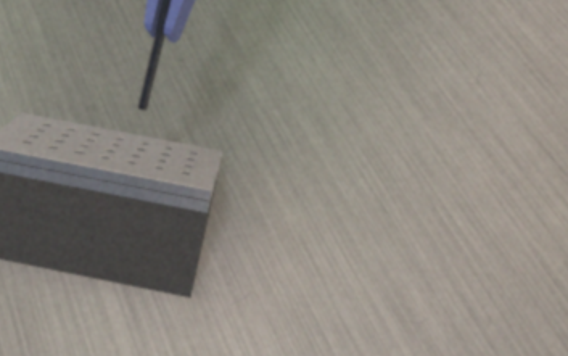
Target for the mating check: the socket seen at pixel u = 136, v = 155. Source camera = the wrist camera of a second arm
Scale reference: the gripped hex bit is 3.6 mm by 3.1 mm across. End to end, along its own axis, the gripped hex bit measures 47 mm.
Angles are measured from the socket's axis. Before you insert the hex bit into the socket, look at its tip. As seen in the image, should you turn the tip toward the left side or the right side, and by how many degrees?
The right side, 5 degrees

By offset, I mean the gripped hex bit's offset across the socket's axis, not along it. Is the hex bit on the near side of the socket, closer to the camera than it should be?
Yes

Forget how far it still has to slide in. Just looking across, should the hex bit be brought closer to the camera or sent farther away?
farther away
